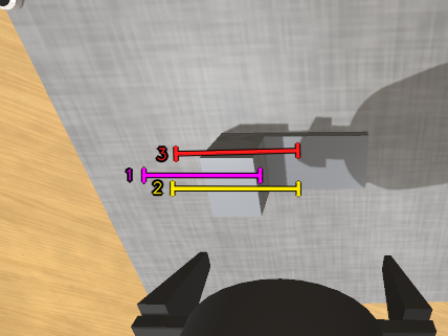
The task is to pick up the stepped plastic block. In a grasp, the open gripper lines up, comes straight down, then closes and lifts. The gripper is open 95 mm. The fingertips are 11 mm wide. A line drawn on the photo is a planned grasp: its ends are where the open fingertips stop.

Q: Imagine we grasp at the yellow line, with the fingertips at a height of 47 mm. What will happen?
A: It's held firmly, and lifts cleanly.
